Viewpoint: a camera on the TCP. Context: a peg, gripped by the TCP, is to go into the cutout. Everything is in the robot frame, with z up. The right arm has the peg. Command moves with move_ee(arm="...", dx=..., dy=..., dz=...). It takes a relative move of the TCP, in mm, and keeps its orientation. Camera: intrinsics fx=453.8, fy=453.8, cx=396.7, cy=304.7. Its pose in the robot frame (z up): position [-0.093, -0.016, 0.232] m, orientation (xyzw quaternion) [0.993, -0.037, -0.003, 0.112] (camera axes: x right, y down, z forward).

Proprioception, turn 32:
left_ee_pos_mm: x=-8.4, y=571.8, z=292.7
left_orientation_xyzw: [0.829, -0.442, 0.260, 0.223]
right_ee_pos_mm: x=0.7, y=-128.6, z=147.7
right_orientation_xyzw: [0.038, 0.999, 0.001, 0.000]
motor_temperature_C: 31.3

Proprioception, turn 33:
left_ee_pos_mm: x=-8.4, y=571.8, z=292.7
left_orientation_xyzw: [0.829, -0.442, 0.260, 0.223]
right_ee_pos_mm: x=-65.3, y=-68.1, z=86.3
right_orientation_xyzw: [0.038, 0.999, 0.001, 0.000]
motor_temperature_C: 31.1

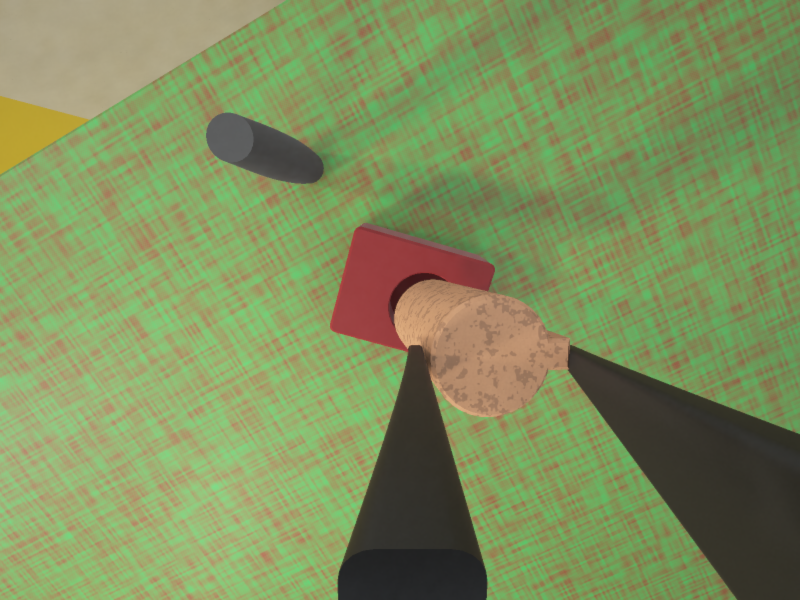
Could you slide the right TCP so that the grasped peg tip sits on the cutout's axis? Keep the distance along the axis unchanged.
move_ee(arm="right", dx=-2.6, dy=-0.4, dz=0.0)

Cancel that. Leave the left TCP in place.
move_ee(arm="left", dx=0.0, dy=0.0, dz=0.0)

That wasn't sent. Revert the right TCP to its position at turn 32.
move_ee(arm="right", dx=66.0, dy=-60.5, dz=61.4)
